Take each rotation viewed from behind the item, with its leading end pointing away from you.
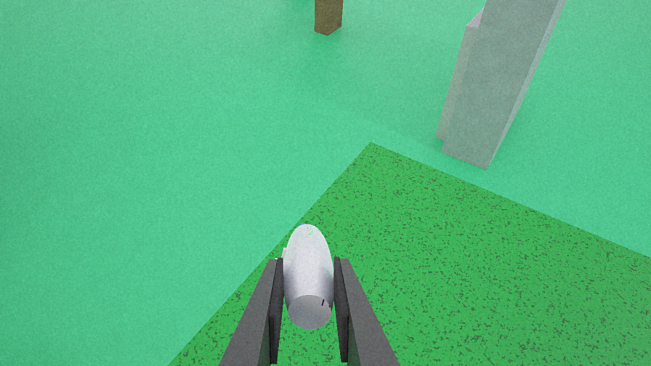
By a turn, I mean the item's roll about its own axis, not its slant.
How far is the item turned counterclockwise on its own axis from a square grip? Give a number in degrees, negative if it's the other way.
-14
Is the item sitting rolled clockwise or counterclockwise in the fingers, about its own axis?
clockwise
